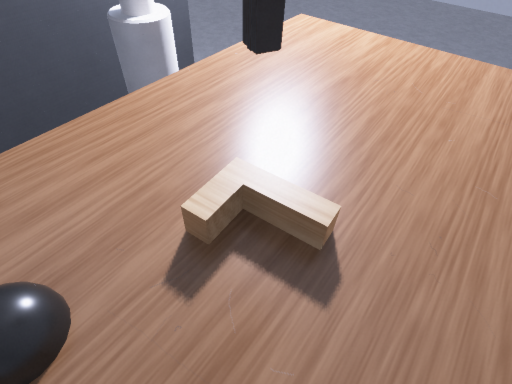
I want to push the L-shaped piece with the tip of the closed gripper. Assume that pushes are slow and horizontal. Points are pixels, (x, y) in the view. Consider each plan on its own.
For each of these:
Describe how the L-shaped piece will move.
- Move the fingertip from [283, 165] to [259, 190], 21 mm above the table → It slides along with almost no turn.
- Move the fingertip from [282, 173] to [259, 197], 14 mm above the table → It slides along with almost no turn.
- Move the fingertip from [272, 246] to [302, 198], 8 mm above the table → It slides, and turns counterclockwise by about 40° (seen from above).
